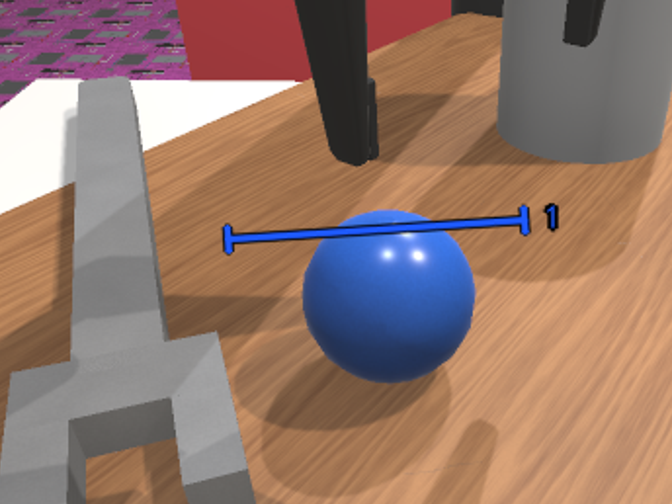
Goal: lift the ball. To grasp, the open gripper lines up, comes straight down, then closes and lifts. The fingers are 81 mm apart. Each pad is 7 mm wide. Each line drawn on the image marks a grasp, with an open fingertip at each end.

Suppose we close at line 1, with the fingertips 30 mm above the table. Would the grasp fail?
Yes.
